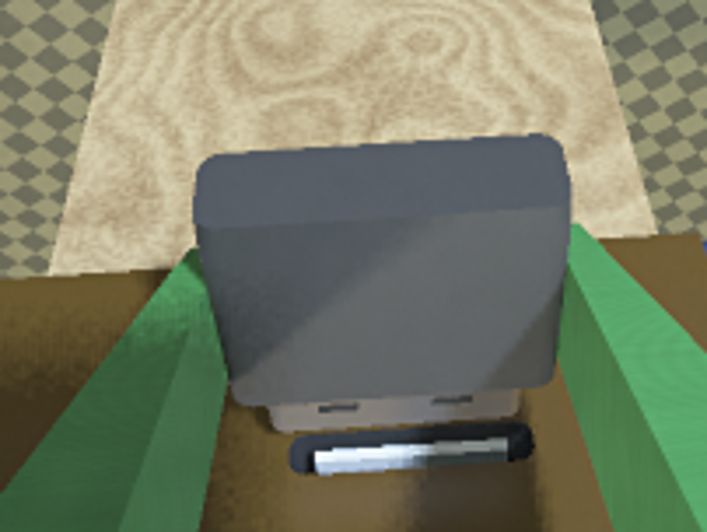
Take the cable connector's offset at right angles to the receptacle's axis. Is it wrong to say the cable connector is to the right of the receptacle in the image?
Yes
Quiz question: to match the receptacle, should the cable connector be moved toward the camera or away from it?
Toward it
